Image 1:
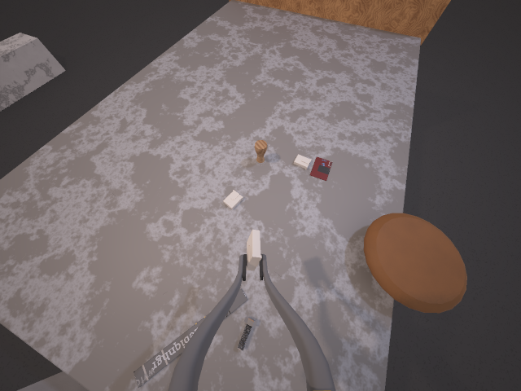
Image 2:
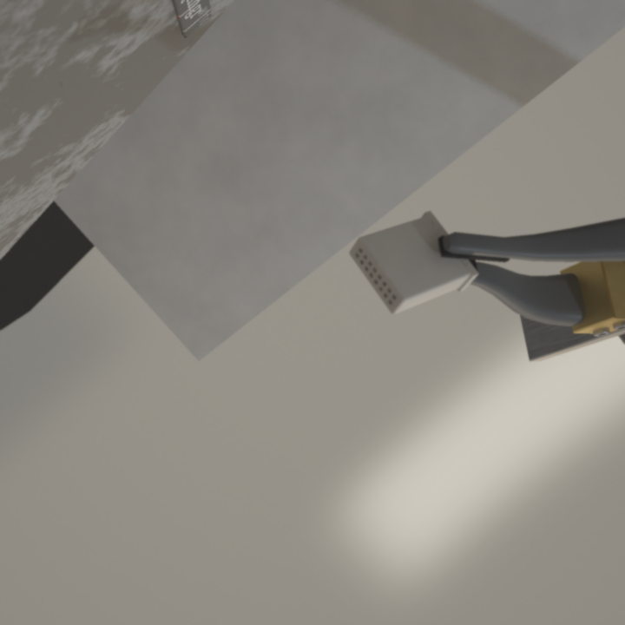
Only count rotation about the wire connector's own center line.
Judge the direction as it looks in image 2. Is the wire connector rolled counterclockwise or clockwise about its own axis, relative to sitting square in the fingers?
counterclockwise
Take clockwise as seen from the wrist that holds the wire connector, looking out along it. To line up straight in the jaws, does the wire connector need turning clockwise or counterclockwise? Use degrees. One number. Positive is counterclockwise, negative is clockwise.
17
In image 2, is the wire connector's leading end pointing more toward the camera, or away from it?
toward
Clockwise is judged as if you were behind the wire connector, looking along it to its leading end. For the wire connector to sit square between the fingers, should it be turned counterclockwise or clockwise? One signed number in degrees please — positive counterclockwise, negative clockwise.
17
